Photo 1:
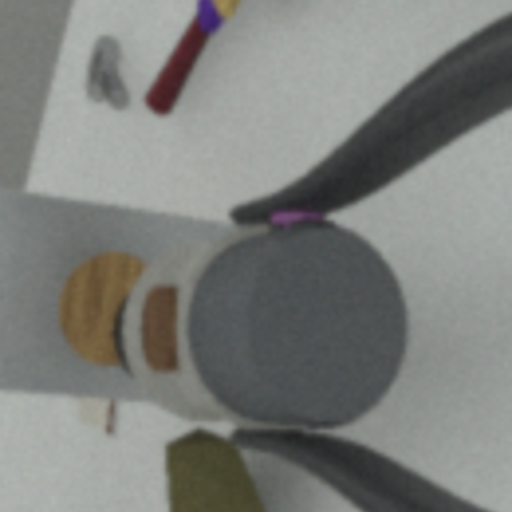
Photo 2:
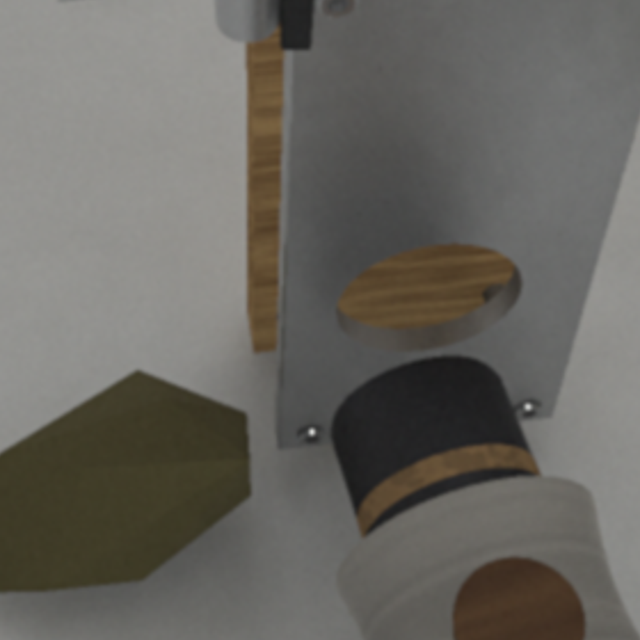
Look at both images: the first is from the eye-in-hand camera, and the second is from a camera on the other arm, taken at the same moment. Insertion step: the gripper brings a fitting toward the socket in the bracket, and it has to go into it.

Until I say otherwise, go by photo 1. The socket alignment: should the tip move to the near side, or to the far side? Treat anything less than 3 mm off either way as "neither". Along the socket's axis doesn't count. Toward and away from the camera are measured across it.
Near side
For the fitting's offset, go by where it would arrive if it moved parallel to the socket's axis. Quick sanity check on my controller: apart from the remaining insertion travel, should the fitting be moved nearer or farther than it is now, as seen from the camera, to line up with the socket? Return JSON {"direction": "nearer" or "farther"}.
{"direction": "nearer"}
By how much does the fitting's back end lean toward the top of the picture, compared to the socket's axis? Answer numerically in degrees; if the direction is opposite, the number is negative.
7
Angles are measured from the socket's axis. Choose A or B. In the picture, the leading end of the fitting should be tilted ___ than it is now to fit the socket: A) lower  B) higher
B
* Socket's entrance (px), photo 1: (114,309)
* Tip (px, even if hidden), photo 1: (164,334)
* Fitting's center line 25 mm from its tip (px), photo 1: (209,331)
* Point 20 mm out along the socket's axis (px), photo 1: (141,315)
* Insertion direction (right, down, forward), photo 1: [-0.32, -0.12, 0.94]
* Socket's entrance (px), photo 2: (429,300)
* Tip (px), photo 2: (414,404)
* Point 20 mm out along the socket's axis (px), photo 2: (456,412)
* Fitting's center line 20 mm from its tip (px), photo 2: (456,520)
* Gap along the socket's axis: 12.6 mm
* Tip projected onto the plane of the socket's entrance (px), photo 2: (398,335)
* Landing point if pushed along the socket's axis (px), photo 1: (146,329)
